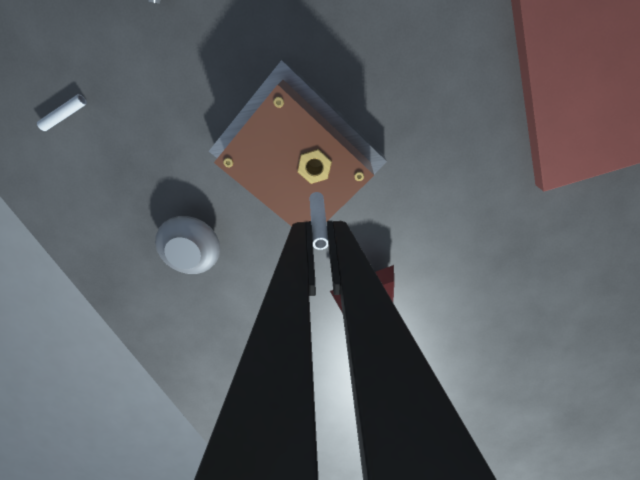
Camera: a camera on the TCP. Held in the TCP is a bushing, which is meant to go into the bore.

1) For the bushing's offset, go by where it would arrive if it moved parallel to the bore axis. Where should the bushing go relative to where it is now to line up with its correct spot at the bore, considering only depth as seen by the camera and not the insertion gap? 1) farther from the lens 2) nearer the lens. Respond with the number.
2
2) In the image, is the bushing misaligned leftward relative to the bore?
No
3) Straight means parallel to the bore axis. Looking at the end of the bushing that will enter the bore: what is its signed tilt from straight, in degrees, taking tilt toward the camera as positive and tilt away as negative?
13°
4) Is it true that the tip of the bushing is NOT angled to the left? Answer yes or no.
no
